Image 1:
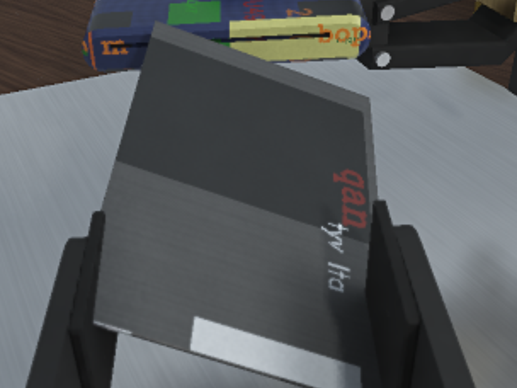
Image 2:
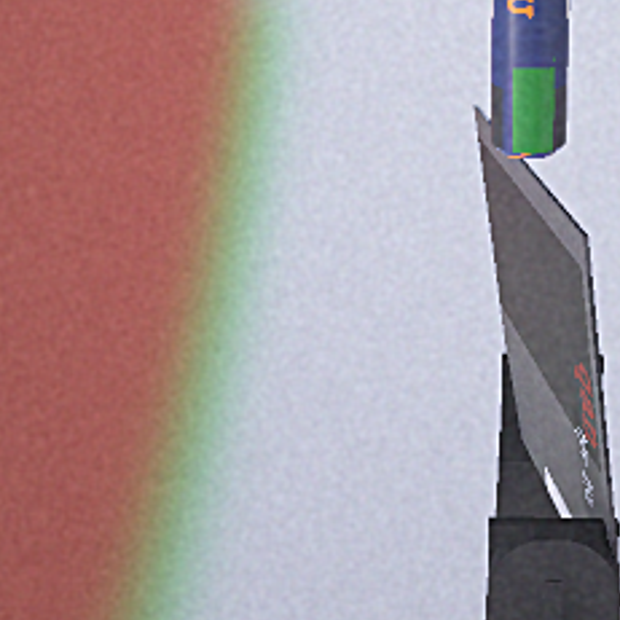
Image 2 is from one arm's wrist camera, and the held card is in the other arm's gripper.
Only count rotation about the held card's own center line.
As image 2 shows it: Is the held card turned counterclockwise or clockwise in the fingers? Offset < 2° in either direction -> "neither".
counterclockwise
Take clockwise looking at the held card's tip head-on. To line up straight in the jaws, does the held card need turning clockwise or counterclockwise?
clockwise
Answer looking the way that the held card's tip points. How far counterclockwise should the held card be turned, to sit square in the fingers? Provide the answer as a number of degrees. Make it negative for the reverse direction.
22.7
